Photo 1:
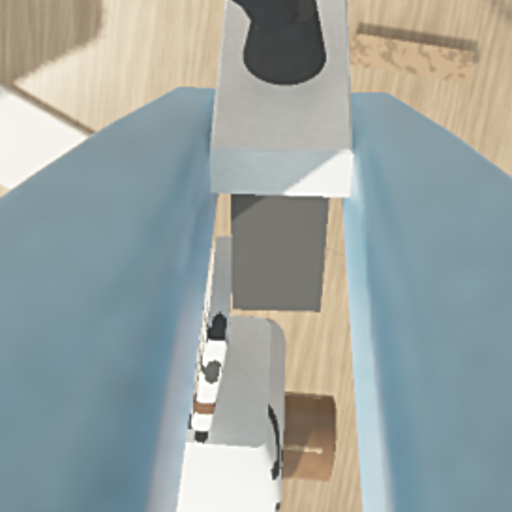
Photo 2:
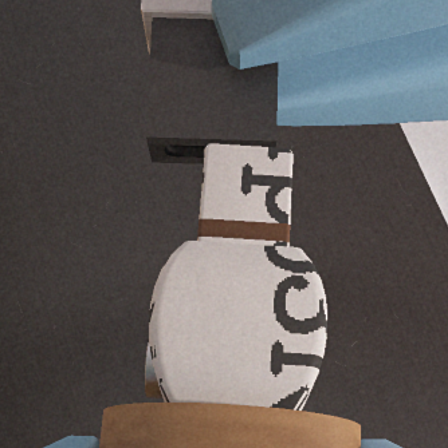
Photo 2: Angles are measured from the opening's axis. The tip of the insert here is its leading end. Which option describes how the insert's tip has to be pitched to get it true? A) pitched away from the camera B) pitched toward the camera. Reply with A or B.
B
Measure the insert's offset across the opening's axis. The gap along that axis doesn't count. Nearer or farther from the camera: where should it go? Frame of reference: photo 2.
farther
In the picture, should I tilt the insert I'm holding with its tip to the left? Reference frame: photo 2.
Yes
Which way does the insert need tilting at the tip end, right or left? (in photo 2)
Left
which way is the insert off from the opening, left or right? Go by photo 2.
right
